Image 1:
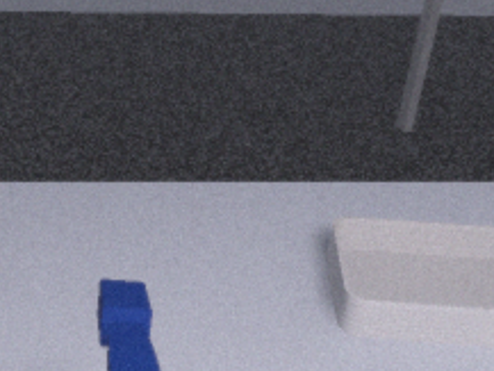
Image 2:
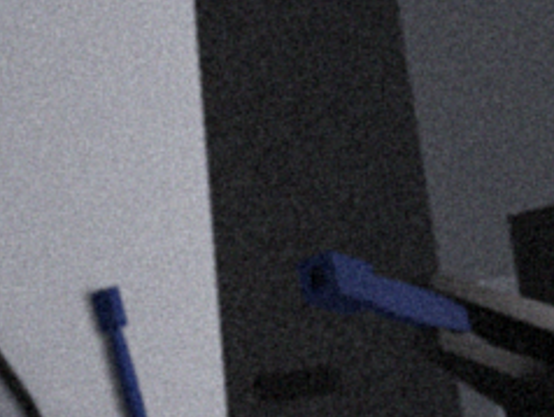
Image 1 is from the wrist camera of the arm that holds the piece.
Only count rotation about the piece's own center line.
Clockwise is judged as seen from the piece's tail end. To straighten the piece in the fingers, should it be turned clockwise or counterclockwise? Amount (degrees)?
6° counterclockwise
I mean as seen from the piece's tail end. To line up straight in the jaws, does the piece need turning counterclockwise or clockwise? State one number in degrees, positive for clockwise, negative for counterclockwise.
-6
